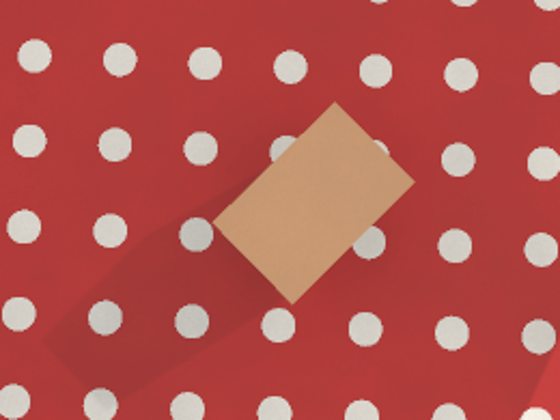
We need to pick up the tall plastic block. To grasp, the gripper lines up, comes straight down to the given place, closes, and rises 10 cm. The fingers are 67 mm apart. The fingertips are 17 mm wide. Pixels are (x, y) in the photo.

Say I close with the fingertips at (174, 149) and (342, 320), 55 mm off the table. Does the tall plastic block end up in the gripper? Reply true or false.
true
